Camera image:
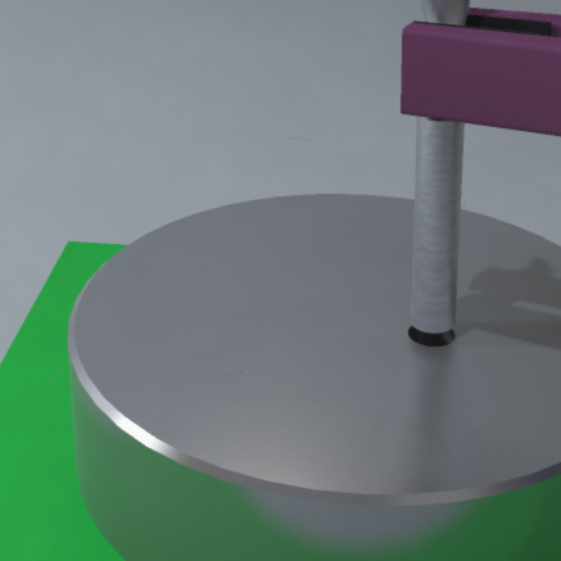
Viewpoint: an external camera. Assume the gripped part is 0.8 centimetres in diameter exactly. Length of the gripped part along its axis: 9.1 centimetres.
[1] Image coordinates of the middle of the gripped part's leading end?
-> (433, 326)

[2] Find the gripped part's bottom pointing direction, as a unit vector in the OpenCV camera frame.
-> [-0.02, 0.91, 0.42]

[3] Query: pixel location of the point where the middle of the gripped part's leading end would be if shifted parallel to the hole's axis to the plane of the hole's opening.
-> (432, 333)

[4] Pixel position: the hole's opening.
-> (431, 334)

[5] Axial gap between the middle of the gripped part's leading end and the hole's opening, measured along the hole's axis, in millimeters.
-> 1.7 mm

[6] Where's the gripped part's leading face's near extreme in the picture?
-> (432, 334)

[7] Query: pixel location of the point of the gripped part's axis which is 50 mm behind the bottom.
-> (443, 57)

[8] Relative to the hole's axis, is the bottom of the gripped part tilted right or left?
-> Right

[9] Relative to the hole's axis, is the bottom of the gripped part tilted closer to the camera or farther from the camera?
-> Closer

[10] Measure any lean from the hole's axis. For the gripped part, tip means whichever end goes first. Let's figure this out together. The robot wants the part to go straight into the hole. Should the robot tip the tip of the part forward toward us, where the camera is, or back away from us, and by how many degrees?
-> Back away from us, 2.2 degrees.
